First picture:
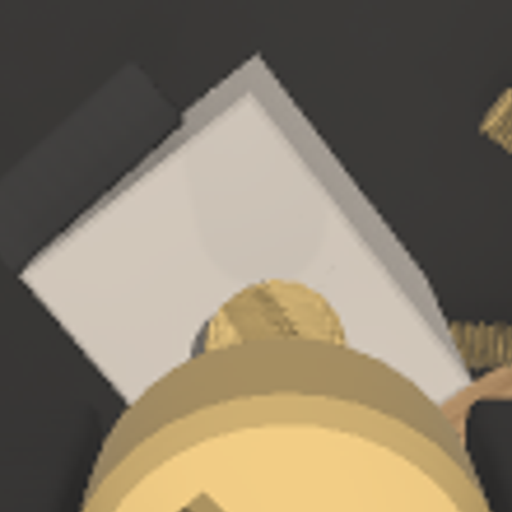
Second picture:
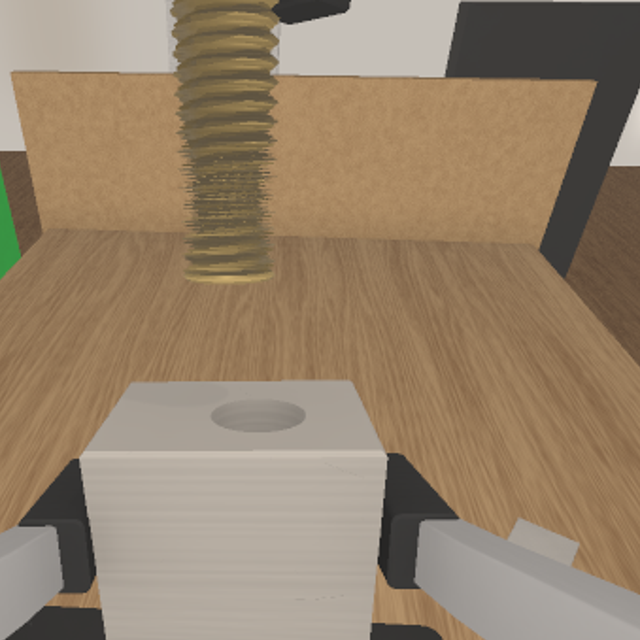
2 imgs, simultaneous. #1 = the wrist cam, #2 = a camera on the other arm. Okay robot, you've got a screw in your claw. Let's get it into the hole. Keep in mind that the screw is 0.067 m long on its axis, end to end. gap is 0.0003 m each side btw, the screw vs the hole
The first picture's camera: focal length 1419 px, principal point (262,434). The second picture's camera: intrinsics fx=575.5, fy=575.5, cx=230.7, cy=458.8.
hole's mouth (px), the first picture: (254,364)
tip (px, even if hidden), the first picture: (276,347)
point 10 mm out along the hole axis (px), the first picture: (253,387)
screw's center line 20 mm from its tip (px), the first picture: (278,403)
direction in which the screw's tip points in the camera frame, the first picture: [0.00, -0.33, 0.94]
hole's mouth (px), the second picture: (258,414)
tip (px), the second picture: (229,278)
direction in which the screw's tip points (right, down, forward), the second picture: [0.02, 0.91, 0.41]
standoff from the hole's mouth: 22.0 mm
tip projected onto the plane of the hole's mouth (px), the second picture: (232,400)
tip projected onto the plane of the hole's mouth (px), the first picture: (276,300)
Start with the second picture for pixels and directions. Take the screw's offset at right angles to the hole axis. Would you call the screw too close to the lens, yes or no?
No
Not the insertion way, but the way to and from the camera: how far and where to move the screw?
7.5 mm closer to the camera
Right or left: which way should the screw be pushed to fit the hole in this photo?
It should be pushed to the right.
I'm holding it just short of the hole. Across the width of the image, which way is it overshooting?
To the left.
